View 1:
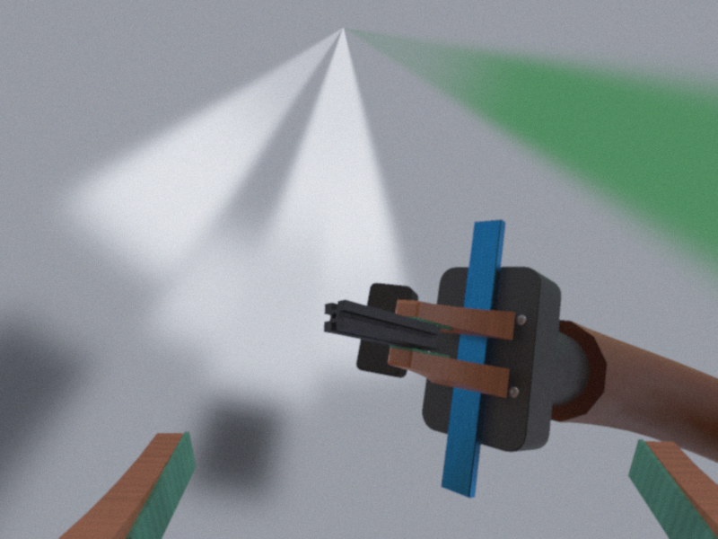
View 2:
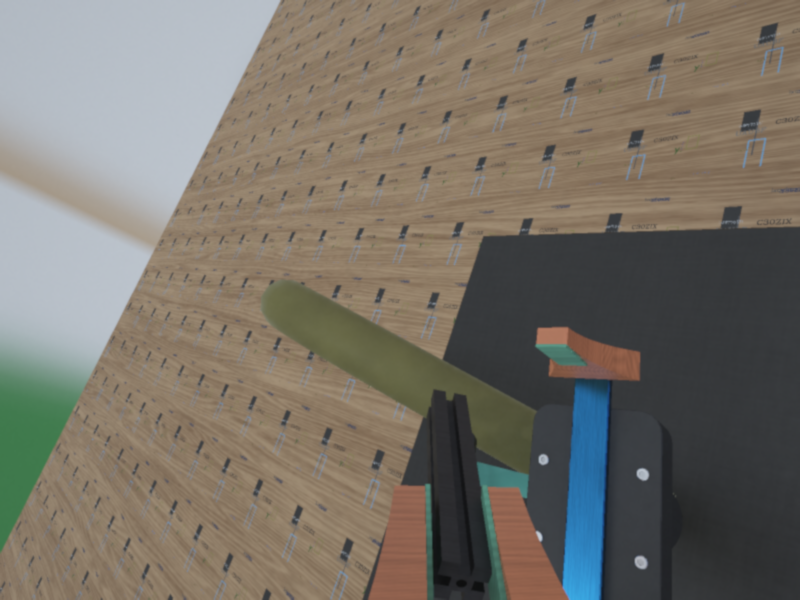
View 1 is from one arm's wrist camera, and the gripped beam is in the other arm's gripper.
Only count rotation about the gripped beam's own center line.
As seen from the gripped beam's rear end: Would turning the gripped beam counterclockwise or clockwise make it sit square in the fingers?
counterclockwise
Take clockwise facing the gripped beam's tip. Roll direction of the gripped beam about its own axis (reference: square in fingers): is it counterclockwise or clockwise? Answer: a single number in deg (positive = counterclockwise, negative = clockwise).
12
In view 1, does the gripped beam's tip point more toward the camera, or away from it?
toward
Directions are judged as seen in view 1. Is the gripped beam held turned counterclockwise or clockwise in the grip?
counterclockwise
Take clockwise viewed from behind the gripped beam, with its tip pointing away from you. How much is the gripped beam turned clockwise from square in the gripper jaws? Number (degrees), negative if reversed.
12
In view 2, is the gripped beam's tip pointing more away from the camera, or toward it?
away
